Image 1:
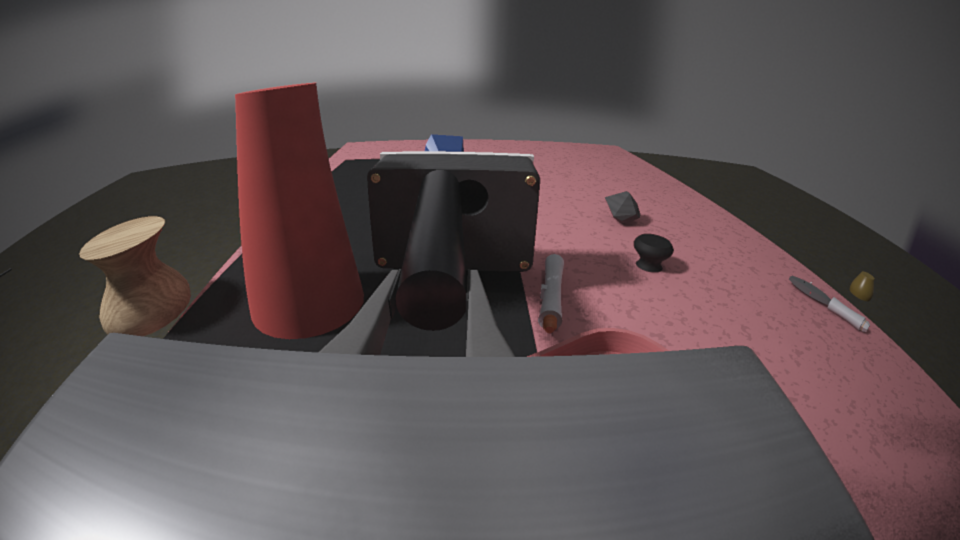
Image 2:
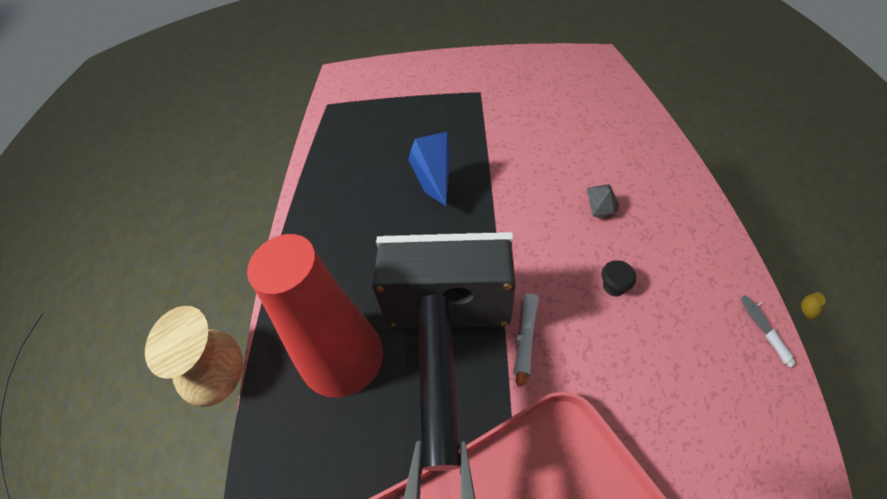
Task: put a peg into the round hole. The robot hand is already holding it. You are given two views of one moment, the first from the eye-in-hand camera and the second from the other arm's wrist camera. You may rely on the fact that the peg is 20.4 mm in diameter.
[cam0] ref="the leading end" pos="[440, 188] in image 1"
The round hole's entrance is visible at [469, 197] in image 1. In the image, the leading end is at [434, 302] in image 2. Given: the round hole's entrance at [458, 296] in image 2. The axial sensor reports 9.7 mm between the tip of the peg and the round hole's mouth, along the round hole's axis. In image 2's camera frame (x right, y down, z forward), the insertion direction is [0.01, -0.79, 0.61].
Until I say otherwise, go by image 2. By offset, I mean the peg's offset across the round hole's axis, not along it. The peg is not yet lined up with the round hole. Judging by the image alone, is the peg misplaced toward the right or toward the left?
Toward the left
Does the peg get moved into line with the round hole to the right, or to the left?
right
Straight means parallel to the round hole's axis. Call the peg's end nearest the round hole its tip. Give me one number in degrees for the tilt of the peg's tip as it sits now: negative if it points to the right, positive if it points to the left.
+4°
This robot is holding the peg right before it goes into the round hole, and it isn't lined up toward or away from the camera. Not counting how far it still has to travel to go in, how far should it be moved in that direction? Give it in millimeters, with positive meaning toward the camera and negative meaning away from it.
-6.7 mm
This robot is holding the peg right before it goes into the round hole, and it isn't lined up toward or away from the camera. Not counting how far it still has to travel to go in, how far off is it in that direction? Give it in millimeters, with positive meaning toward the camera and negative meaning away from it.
+6.7 mm
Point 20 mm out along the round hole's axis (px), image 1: [468, 210]
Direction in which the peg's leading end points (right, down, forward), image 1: [-0.06, -0.48, 0.87]
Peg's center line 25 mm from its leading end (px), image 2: [435, 337]
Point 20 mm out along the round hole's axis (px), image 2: [458, 322]
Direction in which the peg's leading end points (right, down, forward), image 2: [-0.06, -0.79, 0.61]
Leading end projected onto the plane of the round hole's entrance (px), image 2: [434, 290]
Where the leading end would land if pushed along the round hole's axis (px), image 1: [441, 183]
